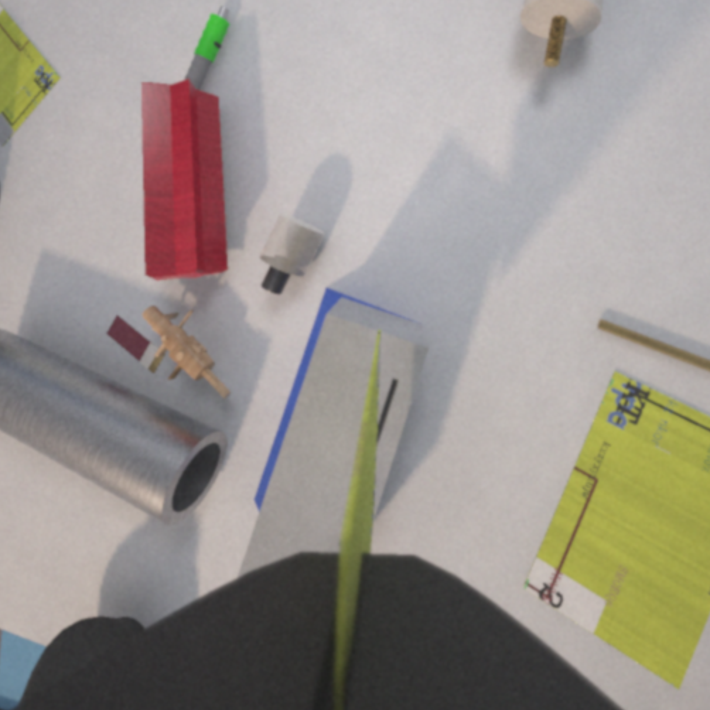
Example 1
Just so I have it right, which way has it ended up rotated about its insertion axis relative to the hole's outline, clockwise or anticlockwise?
Anticlockwise

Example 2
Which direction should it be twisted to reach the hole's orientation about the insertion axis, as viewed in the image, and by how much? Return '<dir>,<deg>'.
clockwise,16

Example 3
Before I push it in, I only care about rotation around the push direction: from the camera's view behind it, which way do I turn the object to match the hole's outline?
Clockwise

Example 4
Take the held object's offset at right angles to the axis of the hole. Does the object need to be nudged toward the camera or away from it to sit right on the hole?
Away from it

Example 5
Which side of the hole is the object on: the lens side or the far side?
the lens side

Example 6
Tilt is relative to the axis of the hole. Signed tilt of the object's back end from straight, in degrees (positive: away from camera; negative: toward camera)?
+2°

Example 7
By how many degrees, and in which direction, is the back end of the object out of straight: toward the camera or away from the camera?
2°, away from the camera

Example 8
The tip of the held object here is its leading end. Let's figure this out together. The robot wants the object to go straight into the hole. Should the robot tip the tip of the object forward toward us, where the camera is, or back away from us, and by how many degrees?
Back away from us, 2 degrees.
